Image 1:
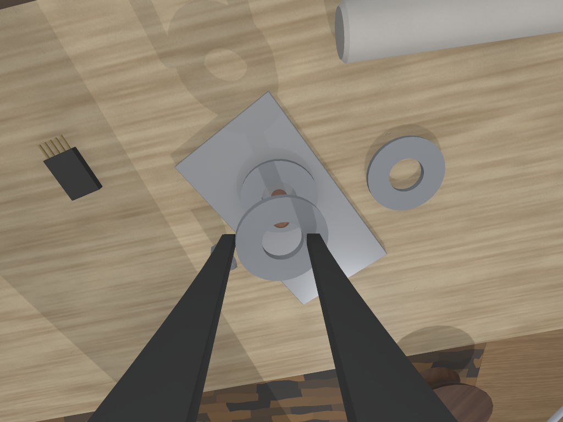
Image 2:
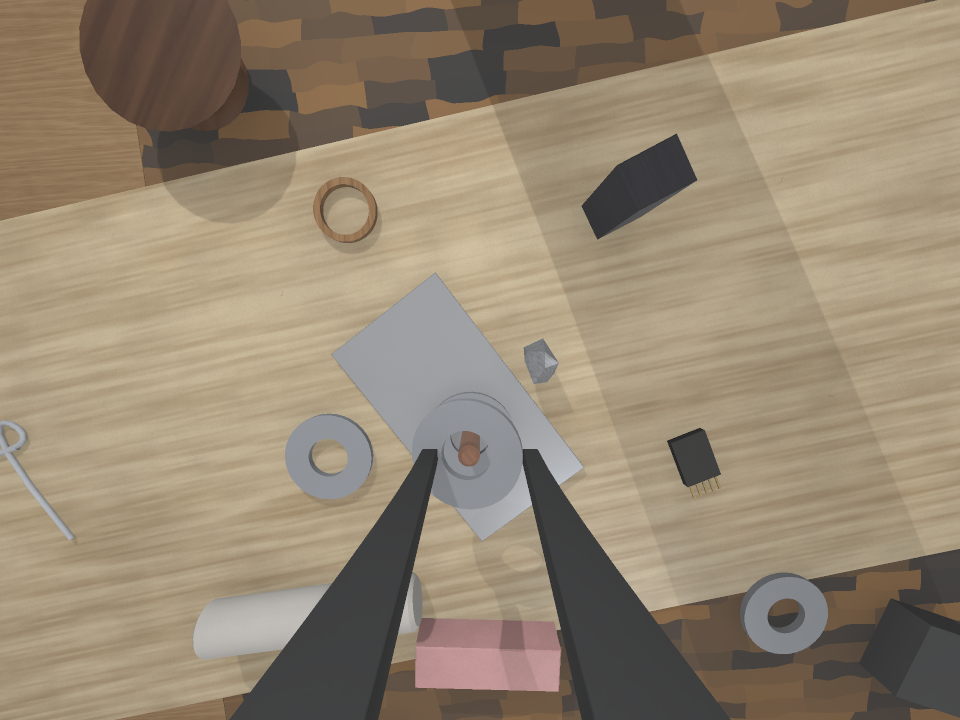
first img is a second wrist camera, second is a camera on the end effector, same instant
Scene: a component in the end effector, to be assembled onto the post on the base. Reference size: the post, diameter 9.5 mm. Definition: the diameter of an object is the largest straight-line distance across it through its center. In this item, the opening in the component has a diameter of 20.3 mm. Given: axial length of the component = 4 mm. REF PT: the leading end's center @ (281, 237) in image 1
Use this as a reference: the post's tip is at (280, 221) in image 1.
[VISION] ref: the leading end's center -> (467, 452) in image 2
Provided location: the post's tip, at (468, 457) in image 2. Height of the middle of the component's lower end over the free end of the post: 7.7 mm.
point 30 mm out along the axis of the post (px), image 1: (282, 253)
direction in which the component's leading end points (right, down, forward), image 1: [-0.20, -0.40, 0.90]
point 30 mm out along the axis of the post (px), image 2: (466, 486)
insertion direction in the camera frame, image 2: [0.00, -0.10, 1.00]
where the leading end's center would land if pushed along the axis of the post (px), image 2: (468, 446)
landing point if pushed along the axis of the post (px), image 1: (281, 229)
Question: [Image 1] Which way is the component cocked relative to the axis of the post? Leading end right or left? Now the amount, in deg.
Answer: 10° left
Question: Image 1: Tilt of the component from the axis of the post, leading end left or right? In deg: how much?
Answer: 10° left
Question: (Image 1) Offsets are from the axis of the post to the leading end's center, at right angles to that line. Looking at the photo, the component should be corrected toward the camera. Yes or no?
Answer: Yes
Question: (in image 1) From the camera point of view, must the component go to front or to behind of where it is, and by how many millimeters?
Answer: To front, 5 mm
